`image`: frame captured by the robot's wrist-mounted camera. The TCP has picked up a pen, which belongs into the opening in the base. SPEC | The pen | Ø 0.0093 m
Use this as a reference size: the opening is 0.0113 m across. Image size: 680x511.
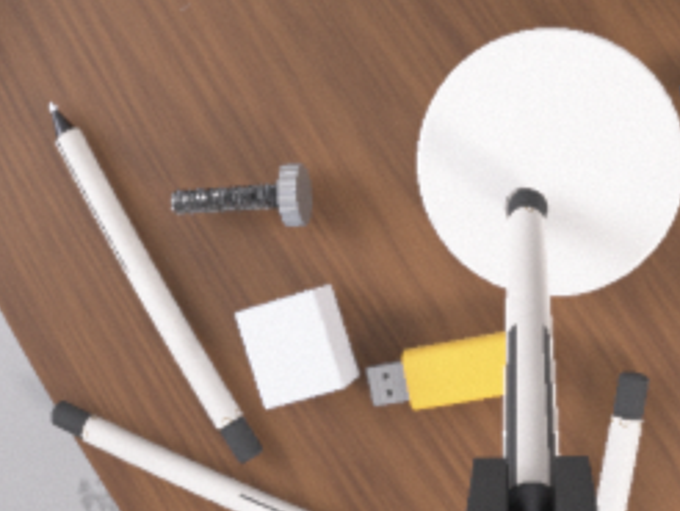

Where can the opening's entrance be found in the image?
(526, 208)

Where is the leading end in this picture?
(525, 203)

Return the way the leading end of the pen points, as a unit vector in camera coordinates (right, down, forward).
[0.03, -0.39, 0.92]

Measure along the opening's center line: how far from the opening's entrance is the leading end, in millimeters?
Hard to tell when looking along the axis: about 0 to 11 mm. A side view would help.

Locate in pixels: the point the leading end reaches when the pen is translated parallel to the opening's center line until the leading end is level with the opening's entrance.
(526, 203)

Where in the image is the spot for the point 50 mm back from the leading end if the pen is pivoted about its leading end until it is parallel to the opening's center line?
(516, 203)

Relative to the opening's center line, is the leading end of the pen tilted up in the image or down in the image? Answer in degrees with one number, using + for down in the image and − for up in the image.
-23

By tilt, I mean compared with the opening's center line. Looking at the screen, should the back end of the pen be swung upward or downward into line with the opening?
upward

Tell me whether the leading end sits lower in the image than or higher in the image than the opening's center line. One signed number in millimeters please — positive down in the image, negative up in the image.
-1.4

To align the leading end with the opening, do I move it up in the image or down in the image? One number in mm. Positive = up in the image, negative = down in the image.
-1.4
